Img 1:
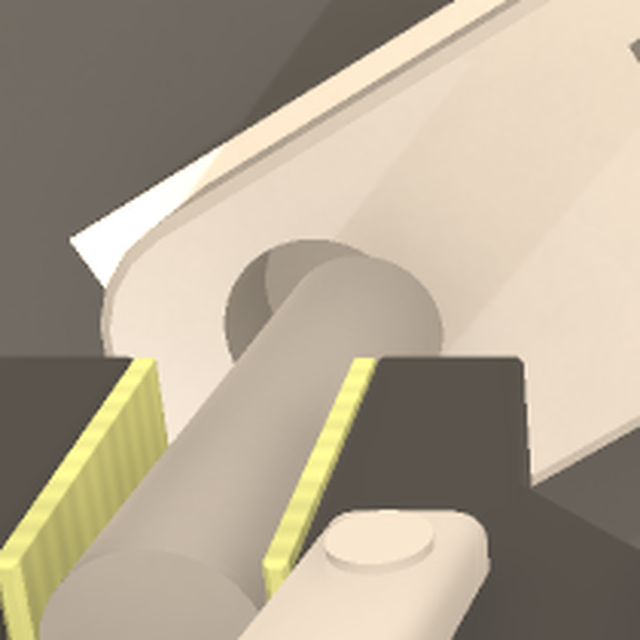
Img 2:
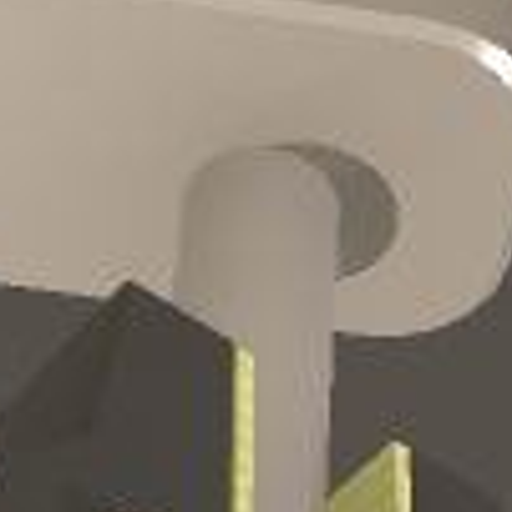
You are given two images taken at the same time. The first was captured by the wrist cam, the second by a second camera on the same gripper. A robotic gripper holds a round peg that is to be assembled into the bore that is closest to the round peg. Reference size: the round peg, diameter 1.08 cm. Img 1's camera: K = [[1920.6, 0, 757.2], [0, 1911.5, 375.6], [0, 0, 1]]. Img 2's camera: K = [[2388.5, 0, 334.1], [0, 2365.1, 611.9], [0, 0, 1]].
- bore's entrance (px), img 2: (304, 215)
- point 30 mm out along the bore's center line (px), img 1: (197, 493)
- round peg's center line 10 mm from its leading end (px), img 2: (252, 309)
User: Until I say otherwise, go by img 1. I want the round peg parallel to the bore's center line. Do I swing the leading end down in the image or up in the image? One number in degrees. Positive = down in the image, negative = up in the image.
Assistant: +1.7
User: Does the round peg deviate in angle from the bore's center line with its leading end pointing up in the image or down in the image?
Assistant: up
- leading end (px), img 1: (364, 331)
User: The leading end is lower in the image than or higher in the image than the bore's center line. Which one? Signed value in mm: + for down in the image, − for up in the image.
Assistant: -0.5
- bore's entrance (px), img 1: (319, 331)
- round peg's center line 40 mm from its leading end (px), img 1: (195, 595)
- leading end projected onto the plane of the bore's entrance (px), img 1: (368, 324)
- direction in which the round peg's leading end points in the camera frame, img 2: [0.03, -0.78, 0.63]
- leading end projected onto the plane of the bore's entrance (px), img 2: (262, 194)
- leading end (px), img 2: (260, 208)
